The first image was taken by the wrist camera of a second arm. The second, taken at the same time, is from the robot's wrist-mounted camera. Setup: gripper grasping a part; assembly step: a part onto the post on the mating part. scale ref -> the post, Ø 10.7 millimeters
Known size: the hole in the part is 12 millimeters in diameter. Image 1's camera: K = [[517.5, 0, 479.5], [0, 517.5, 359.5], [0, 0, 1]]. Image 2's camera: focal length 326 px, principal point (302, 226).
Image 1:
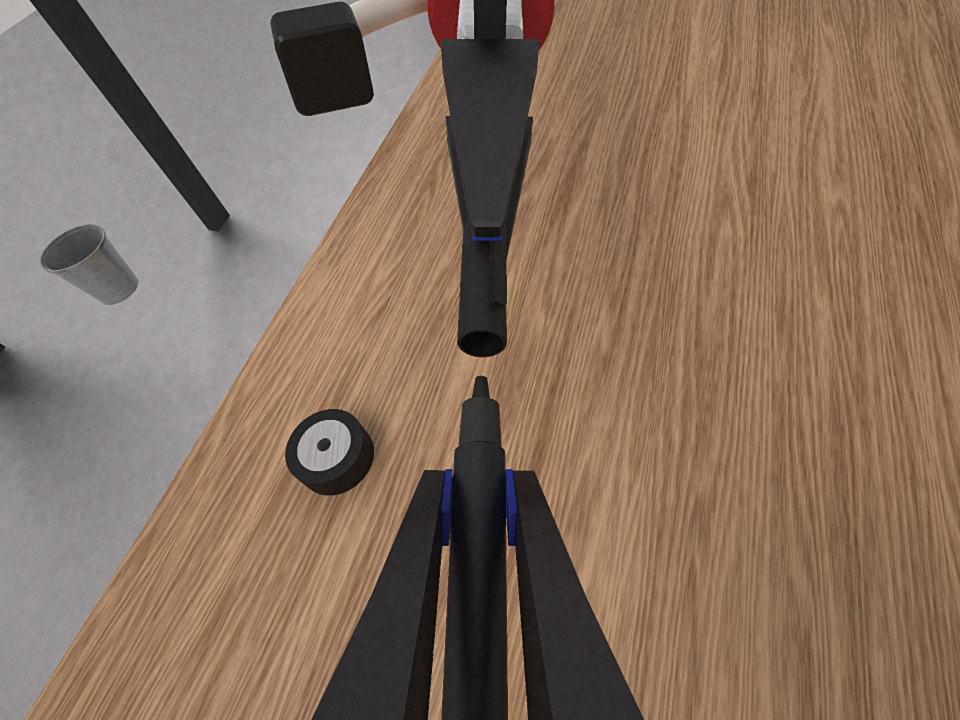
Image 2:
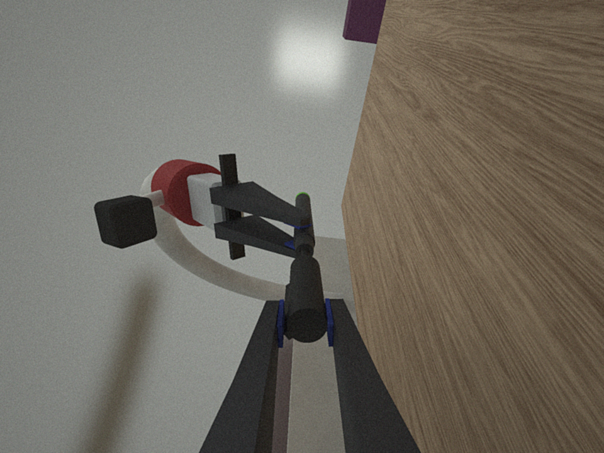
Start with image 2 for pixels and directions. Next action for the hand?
It's lined up and straight, so guide it straight on.
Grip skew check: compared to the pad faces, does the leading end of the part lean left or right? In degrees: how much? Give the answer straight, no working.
0 degrees
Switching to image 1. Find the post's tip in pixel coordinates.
(481, 378)
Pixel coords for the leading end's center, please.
(481, 344)
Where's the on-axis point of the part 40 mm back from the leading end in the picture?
(483, 241)
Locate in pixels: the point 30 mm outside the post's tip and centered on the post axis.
(483, 292)
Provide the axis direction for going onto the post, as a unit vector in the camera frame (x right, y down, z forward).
[-0.02, 0.83, -0.55]
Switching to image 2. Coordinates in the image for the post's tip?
(304, 258)
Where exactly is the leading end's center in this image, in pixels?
(305, 268)
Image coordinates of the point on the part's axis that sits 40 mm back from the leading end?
(306, 319)
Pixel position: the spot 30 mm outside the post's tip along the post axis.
(305, 288)
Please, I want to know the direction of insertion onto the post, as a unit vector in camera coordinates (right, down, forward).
[-0.01, -0.32, 0.95]
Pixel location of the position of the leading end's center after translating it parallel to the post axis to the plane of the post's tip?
(304, 258)
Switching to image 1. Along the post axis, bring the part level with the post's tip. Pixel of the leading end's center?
(481, 378)
